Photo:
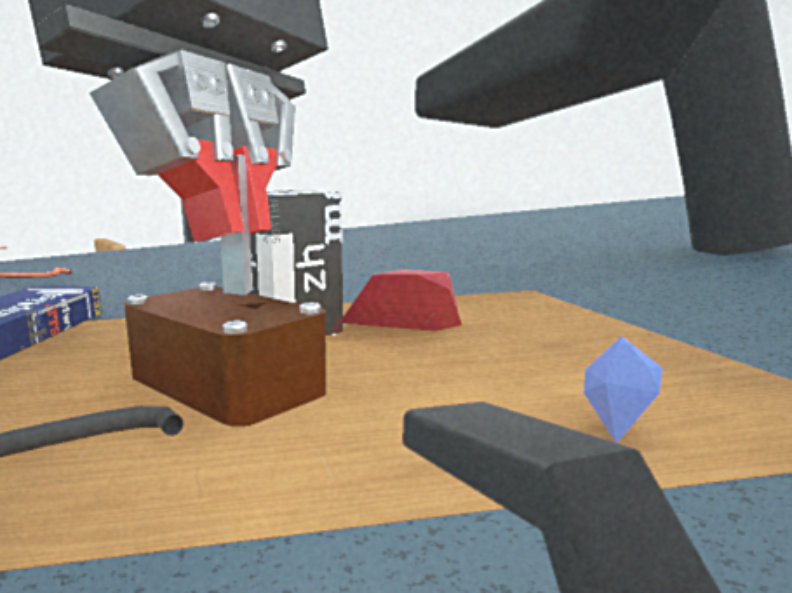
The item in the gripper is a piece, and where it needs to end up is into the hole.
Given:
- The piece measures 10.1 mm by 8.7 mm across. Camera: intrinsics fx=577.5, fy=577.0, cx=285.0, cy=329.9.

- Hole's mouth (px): [253, 305]
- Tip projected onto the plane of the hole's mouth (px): [241, 307]
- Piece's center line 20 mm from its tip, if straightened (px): [237, 232]
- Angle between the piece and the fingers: 12.3°
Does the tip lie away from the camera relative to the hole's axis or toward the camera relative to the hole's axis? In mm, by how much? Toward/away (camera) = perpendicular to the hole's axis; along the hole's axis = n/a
Unclear from this view: somewhere between 5.0 mm toward and 6.0 mm away. I'd look again from closer, or from another side.
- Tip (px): [240, 292]
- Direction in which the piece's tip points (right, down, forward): [0.04, 0.97, 0.24]
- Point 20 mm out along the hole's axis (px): [250, 247]
